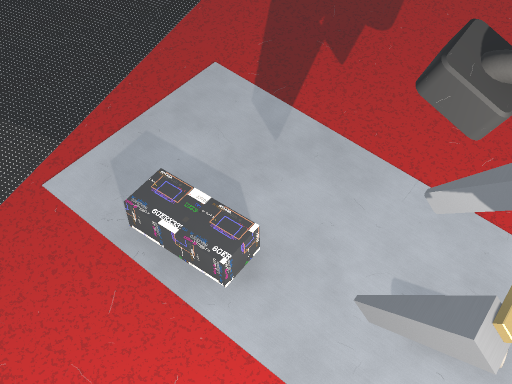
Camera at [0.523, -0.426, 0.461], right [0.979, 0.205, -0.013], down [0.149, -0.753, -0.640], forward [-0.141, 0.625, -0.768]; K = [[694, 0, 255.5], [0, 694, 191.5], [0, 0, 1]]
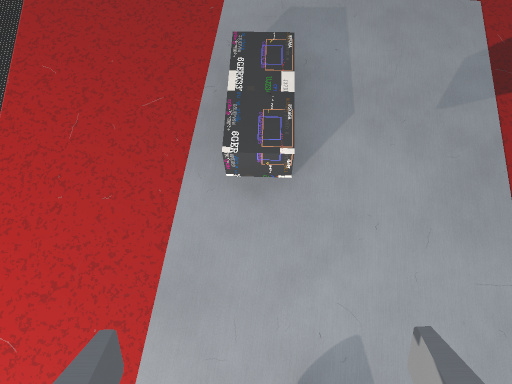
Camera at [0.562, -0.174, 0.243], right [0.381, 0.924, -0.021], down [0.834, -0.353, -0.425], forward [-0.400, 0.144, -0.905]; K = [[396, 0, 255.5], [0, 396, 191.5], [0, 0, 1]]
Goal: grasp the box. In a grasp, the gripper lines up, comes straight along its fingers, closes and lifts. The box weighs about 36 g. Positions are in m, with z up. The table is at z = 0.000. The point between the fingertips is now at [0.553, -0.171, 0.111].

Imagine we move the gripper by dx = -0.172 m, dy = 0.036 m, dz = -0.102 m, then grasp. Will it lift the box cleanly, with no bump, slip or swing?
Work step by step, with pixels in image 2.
Open fingertips: [156, 104] and [279, 102]
Their height above the table: 0.009 m
Way in: a finger hits the box at [289, 131].
Answer: No
